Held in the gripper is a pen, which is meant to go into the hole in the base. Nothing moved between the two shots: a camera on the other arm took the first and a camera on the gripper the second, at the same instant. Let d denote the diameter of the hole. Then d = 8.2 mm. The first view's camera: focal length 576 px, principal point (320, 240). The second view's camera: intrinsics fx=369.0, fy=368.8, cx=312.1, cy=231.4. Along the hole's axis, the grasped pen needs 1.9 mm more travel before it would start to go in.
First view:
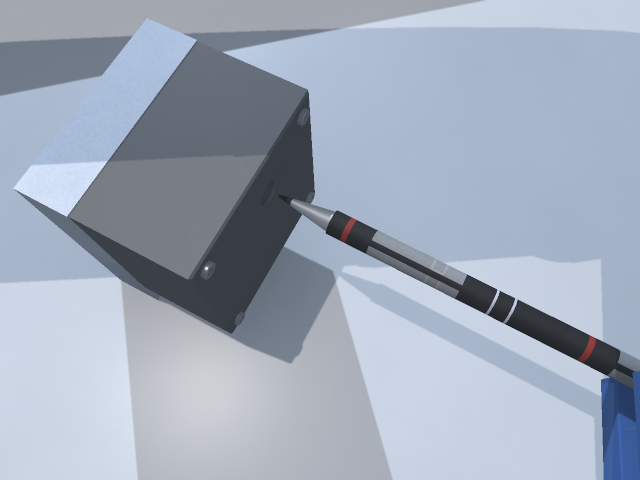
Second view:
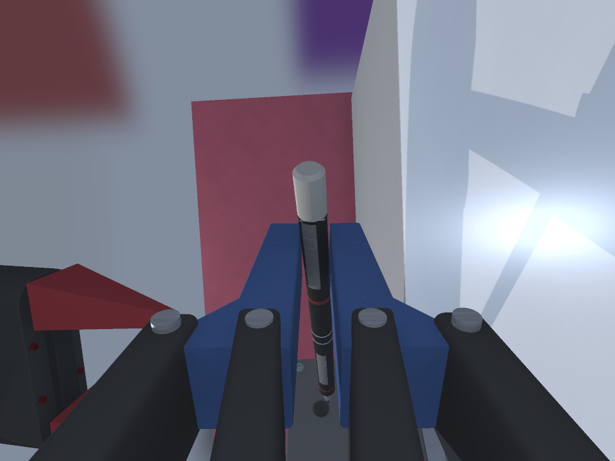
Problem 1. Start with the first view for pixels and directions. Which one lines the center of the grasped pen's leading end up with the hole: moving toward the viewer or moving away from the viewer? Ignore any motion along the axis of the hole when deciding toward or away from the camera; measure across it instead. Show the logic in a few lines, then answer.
The first view: leading end at (279, 195), hole at (268, 193)
The second view: leading end at (328, 402), hole at (321, 408)
Let g be the gap along the axis, d the offset away from the first view's camera, and s the offset downward in the first view
s ≈ -0.8 mm
In the first view it looks 3.1 mm out along the axis: 0.96 g + 0.29 d = 3.1
In the second view it looks 3.9 mm across the axis (right is positive): 0.97 d + 0.25 s = 3.9
Solving: g = 2.0 mm, d = 4.2 mm
=> Toward
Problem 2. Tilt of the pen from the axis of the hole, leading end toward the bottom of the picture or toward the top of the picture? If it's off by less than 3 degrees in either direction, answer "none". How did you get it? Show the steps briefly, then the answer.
Leading end at (279, 195)
50 mm back along its center line: (428, 270)
If it were straight, that would be at (429, 268)
The difference has a component of 2.8 px toward the bottom of the picture
At about 3.47 px/mm, that's 2.8 / 3.47 = 0.8 mm
Its rear end leans asin(0.8 / 50) = 1° that way, so its leading end points toward the top of the picture
=> none
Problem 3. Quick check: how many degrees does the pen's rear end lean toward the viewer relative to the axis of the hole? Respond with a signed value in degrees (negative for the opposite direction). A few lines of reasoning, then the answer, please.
If it were straight, the pen would be seen about 74° from end-on
It's seen about 74° from end-on
Its rear end leans 74 - 74 = 0°
=> 0
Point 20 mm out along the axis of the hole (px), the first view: (328, 222)
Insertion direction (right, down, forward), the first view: [-0.88, -0.43, 0.18]
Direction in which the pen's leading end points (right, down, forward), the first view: [-0.88, -0.45, 0.19]
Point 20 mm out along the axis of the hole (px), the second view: (319, 392)
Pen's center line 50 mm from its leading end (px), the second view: (324, 358)
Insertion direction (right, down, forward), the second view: [0.06, 0.71, 0.70]
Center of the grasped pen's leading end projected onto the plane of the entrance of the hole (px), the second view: (328, 403)
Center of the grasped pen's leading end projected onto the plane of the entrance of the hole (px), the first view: (273, 193)
